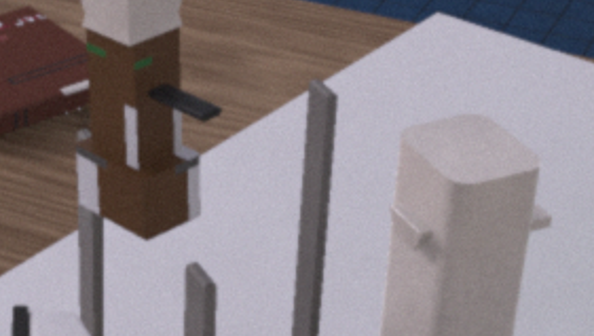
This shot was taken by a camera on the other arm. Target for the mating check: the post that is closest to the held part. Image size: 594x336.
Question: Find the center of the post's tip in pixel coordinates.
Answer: (201, 272)
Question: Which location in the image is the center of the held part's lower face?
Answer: (139, 210)
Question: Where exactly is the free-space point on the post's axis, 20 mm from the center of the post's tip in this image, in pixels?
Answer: (205, 132)
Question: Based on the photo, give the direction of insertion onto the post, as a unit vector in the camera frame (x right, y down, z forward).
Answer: [0.05, 0.83, 0.56]
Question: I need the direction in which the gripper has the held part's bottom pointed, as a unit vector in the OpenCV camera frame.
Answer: [0.08, 0.86, 0.51]
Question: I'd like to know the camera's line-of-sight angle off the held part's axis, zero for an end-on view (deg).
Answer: 61°
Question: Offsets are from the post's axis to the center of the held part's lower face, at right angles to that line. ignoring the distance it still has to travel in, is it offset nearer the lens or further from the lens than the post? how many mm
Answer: nearer the lens, 2.9 mm
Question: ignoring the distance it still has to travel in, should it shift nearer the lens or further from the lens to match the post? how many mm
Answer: further from the lens, 2.9 mm
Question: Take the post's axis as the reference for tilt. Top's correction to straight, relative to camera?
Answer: 3° toward the camera.
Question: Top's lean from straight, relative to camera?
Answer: 3° away from the camera.
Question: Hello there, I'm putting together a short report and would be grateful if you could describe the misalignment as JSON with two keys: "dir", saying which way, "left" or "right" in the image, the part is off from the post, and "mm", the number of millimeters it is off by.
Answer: {"dir": "left", "mm": 7.6}
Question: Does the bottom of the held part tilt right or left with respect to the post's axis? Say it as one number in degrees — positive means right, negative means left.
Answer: 2
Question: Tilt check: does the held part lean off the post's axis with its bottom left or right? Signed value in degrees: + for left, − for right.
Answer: -2
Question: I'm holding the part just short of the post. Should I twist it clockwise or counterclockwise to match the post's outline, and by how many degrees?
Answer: Clockwise, 17 degrees.
